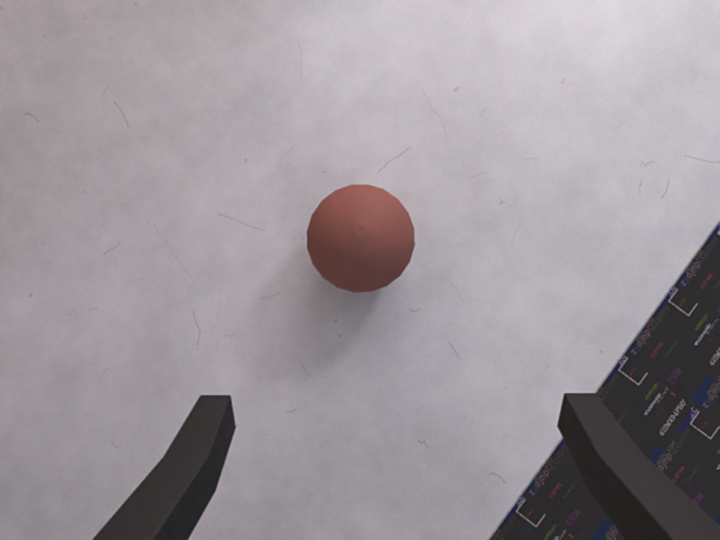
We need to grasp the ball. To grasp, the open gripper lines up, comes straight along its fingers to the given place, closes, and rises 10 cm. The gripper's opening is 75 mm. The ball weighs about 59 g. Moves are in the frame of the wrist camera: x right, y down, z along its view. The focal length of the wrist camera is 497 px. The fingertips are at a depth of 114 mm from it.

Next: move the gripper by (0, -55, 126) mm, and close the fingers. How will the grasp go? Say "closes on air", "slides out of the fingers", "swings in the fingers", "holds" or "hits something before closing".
slides out of the fingers

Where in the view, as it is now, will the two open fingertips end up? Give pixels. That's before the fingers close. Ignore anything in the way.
(300, 224) and (455, 223)
